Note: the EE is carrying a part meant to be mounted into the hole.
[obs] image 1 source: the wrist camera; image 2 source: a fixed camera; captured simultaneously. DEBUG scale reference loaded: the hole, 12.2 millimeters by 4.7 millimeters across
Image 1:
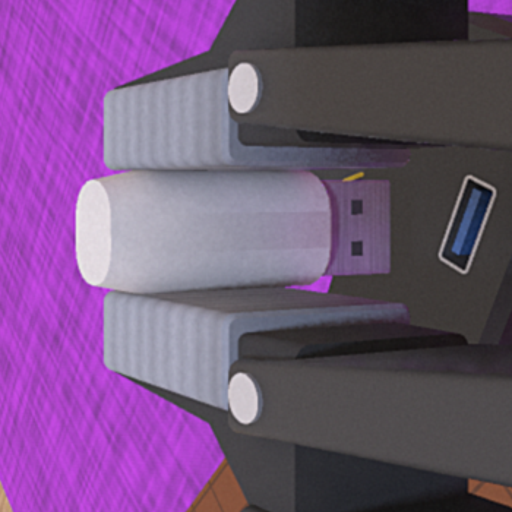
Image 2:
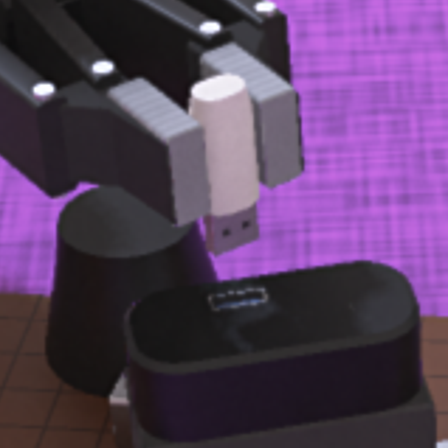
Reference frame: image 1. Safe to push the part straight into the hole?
No. Roll the part 23.5° clockwise, as seen from its tail end. Then guide it straight in.
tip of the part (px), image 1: (378, 226)
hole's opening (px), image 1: (466, 224)
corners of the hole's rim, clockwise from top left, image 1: (468, 177), (494, 191), (465, 271), (440, 256)
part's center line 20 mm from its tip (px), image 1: (253, 229)
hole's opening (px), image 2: (238, 298)
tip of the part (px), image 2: (232, 244)
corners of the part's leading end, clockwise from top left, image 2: (205, 249), (249, 230), (260, 239), (216, 258)
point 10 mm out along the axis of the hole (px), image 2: (234, 264)
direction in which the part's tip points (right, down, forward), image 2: [0.00, 0.79, 0.61]
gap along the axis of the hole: 15.8 mm
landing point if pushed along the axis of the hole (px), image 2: (238, 299)
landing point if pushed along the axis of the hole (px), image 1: (466, 224)
